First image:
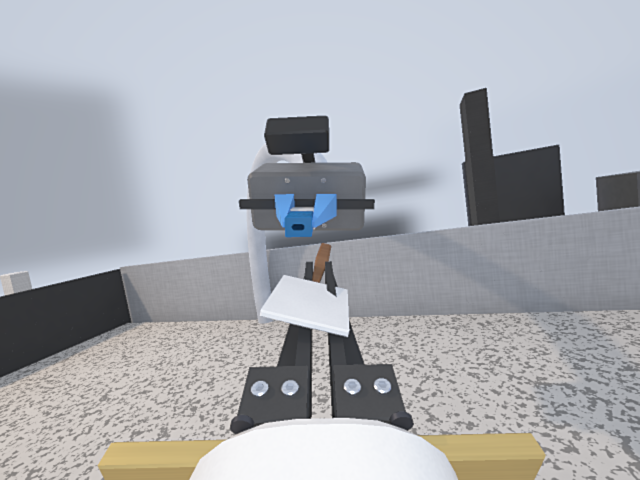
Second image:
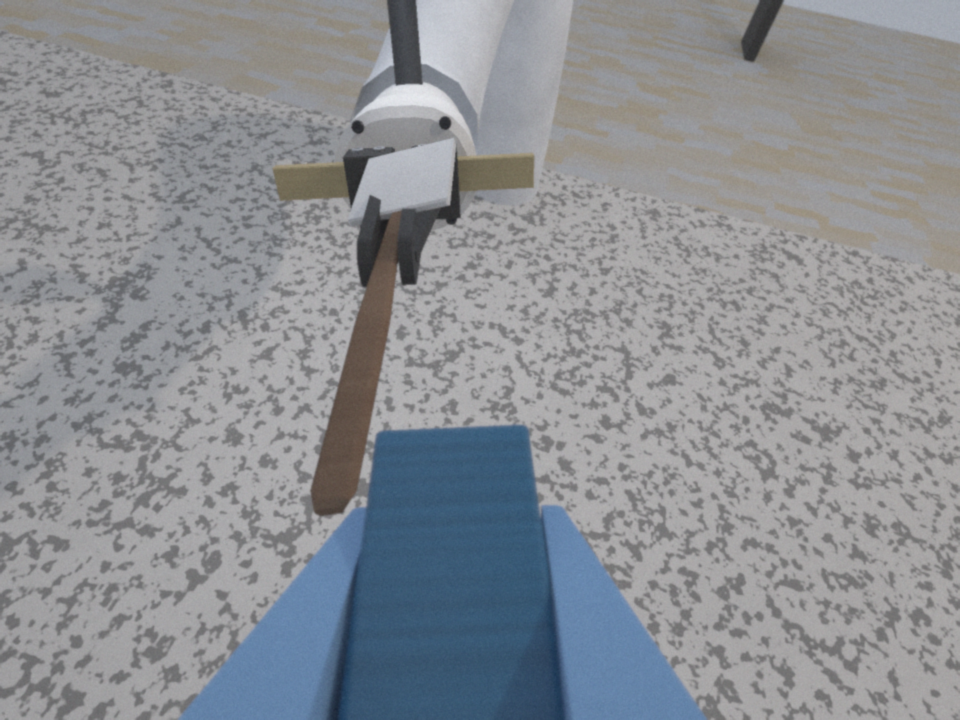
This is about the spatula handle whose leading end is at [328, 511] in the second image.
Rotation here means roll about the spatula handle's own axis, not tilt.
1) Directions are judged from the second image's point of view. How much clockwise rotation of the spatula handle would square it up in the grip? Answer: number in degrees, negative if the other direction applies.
13
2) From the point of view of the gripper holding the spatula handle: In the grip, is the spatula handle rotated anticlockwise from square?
no
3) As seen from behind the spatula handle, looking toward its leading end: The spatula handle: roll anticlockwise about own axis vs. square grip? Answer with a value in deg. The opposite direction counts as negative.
-13
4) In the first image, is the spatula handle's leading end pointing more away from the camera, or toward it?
away
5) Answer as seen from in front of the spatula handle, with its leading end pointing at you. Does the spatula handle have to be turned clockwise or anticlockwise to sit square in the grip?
clockwise
